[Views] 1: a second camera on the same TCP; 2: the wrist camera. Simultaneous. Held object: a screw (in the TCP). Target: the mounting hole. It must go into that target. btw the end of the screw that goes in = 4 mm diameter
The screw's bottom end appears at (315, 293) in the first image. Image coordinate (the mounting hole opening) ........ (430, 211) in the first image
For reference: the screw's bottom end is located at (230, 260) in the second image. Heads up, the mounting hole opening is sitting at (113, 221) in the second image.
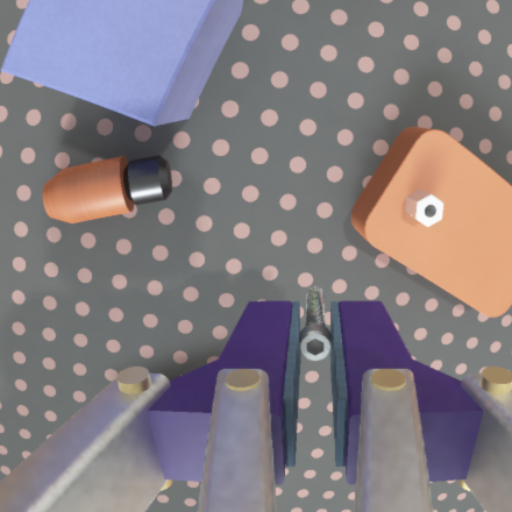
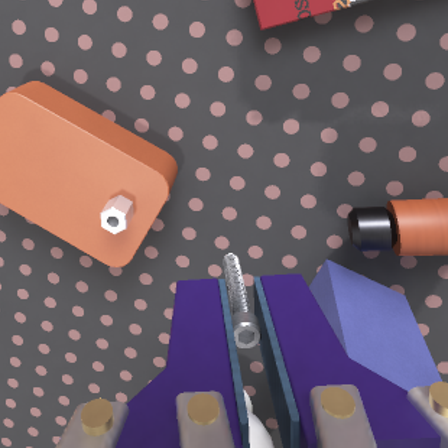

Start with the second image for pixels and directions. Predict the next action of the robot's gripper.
Swing the screw's tail end 10° to the left and 4° further from the camera, pivoting on its leading end. Shift the screw 35.4 mm to the left and 26.3 mm further from the camera. Then slide it straight in.
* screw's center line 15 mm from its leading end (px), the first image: (315, 322)
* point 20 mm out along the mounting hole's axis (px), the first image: (459, 227)
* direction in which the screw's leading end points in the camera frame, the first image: [0.00, -0.42, 0.91]
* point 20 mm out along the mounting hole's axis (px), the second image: (93, 255)
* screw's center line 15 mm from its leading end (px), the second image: (239, 301)
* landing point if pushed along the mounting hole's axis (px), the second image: (237, 195)
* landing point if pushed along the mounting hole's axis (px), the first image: (294, 249)
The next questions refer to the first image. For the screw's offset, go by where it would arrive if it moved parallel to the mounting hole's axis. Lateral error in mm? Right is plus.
-42.8 mm
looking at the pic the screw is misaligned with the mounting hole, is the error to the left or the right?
to the left
